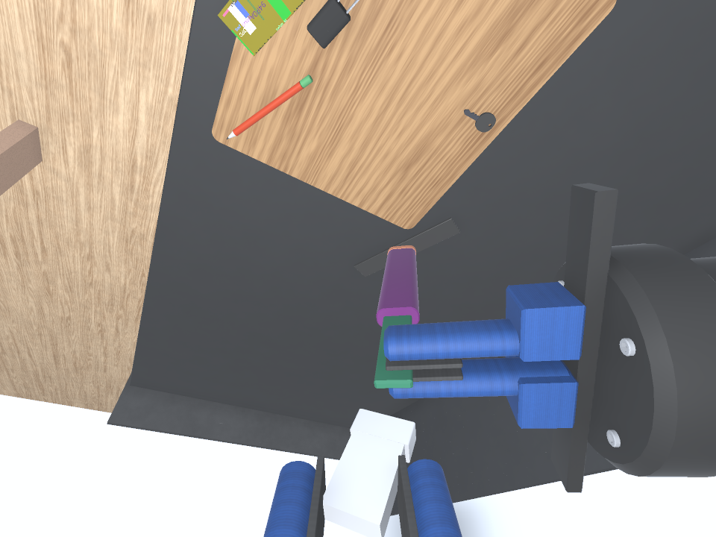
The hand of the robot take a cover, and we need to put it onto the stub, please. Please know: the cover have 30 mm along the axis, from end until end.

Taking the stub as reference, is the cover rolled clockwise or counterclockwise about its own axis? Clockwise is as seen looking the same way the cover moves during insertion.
Clockwise

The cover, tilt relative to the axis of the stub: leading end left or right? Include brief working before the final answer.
Leading end at [387, 423]
20 mm back along its center line: [365, 483]
If it were straight, that would be at [383, 481]
The difference has a component of 18.0 px left
At about 3.73 px/mm, that's 18.0 / 3.73 = 4.8 mm
Its back end leans asin(4.8 / 20) = 14° that way, so its leading end points right
=> Right

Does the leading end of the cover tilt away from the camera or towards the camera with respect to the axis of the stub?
Towards

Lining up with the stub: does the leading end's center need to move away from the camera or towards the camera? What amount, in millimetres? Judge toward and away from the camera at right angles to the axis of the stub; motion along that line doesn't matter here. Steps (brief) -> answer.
Leading end at [387, 423], stub at [393, 385]
Gap along the axis ≈ 13.7 mm
Pushed straight on, it lands at [389, 393]
Its miss has a component of 8.3 px away from the camera
Scale that way ≈ 2.28 px/mm
Offset = 8.3 / 2.28 = 3.6 mm
=> Towards, 3.6 mm

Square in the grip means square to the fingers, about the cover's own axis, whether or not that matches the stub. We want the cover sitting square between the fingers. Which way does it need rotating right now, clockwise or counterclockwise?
It needs rotating clockwise, by 6°.

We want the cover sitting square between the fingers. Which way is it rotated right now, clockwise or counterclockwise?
Right now it's rotated counterclockwise, by 6°.

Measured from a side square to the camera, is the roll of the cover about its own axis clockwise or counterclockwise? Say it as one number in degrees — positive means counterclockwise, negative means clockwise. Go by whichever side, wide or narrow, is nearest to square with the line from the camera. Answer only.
17
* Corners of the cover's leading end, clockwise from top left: [359, 407], [415, 421], [416, 439], [362, 424]
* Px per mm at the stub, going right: 2.9
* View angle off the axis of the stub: 39°
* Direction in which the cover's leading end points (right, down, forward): [0.38, -0.46, 0.81]
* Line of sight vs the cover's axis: 55°
